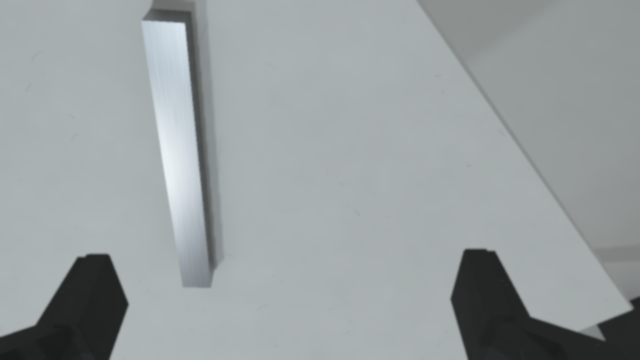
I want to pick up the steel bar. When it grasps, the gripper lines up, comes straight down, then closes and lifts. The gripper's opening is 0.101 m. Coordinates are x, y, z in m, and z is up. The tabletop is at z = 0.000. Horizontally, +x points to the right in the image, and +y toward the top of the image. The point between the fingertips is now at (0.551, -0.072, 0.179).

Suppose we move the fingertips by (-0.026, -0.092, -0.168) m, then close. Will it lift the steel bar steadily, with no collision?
No
